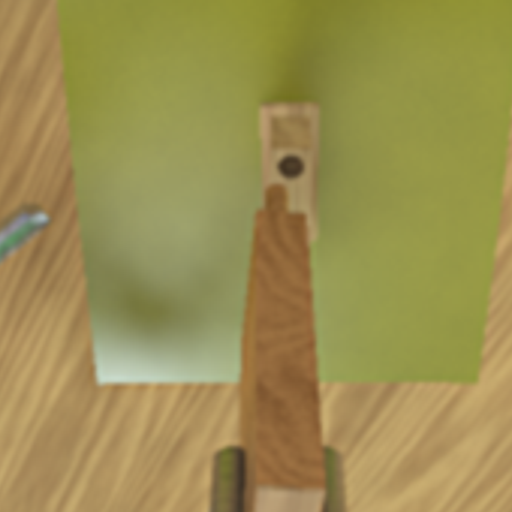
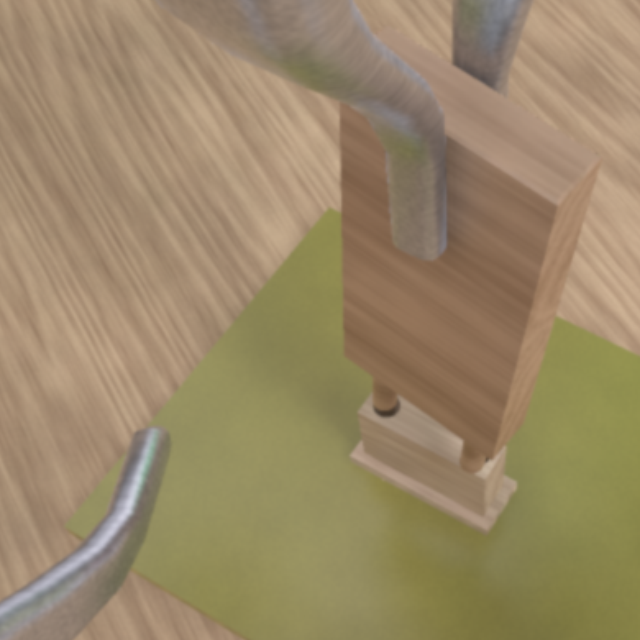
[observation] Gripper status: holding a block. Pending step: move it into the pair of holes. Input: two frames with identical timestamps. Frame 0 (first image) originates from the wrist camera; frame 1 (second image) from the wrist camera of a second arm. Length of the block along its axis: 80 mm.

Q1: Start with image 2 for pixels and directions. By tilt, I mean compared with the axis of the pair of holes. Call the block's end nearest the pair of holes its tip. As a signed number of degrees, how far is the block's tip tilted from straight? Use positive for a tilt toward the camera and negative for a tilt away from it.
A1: -1.9°

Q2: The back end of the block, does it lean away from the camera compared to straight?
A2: No

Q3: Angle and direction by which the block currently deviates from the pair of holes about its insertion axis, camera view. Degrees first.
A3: 6.1° clockwise

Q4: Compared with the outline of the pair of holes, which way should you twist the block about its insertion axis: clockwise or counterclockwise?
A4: Twist it counterclockwise.

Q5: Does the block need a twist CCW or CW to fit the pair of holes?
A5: It needs a 6.1° twist CCW.

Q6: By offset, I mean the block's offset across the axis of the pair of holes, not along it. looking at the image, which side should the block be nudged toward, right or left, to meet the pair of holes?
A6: right

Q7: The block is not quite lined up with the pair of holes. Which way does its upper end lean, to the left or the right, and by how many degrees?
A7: To the right, 4.6°

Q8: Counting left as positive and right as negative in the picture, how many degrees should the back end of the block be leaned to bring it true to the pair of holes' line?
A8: 4.6°

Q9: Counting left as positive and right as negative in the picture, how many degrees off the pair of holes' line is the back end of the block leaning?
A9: -4.6°

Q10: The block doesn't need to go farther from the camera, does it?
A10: Yes, it does.

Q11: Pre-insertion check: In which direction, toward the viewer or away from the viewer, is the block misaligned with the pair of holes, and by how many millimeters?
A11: Toward the viewer, 4.0 mm

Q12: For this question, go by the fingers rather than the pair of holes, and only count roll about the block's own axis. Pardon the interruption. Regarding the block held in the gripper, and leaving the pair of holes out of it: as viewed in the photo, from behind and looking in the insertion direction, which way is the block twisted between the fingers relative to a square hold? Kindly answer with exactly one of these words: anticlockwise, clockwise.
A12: clockwise

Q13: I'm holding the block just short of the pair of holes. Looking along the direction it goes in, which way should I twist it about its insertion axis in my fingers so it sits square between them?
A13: Counterclockwise
